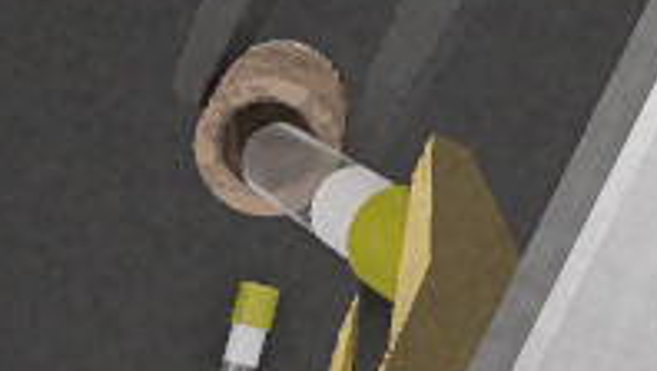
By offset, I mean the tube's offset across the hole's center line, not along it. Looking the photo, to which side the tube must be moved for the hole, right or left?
Left

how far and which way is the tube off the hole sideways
1.1 mm right

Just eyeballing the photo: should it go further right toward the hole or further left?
It should go further left.

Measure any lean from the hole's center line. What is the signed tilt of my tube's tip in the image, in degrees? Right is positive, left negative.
-28°
